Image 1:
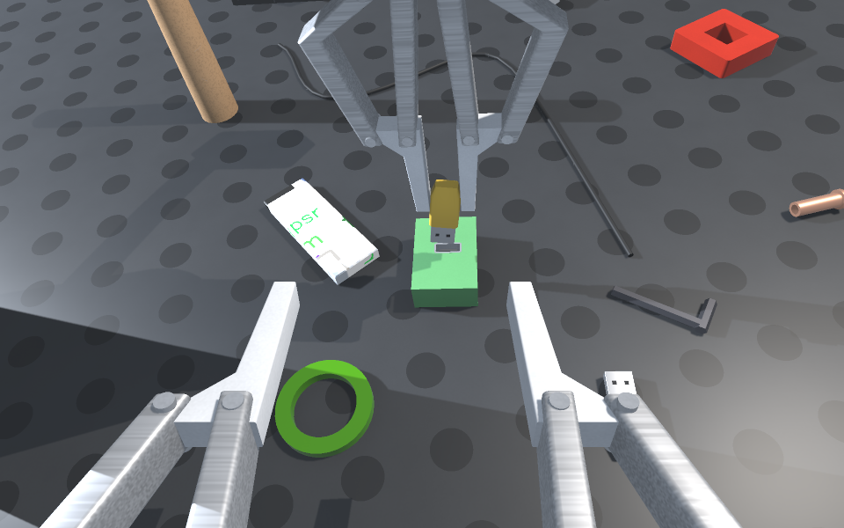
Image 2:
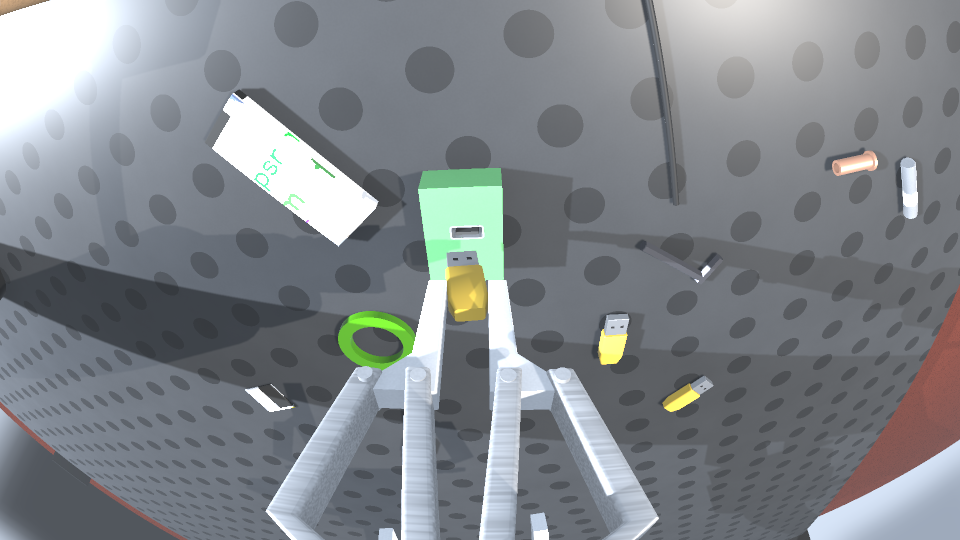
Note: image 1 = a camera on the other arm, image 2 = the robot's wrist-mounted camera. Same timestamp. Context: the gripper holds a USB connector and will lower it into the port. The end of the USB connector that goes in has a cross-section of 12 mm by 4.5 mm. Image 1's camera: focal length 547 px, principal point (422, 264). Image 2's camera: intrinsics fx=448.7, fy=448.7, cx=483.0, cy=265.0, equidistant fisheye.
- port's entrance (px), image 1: (447, 247)
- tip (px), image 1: (442, 240)
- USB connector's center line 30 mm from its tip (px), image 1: (445, 195)
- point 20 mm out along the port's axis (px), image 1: (445, 222)
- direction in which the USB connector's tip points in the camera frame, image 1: [-0.03, 0.66, 0.75]
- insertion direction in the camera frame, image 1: [0.10, 0.61, 0.79]
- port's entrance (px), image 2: (466, 232)
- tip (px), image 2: (461, 255)
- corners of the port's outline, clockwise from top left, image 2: (451, 227), (481, 226), (482, 237), (452, 238)
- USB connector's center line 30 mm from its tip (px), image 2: (468, 302)
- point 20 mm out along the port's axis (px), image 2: (465, 261)
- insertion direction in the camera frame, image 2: [0.00, -0.61, 0.79]
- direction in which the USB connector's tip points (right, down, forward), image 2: [-0.12, -0.55, 0.83]
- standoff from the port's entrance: 1.09 cm
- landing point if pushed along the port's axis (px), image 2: (462, 240)
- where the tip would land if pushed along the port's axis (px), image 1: (443, 253)

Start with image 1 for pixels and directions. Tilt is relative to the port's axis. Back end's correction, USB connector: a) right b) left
b

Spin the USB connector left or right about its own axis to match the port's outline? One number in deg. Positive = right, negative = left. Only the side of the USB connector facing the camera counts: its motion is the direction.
2.2

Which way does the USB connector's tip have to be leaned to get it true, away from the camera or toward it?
Away

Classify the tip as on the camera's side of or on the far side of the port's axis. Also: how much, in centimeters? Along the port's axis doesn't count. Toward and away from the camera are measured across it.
camera's side, 0.36 cm

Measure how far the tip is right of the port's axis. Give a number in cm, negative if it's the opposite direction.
-0.24

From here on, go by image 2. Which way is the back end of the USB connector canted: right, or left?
It's canted right.

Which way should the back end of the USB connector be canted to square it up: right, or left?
It should be canted left.

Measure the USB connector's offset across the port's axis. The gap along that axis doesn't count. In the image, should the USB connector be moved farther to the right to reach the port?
Yes
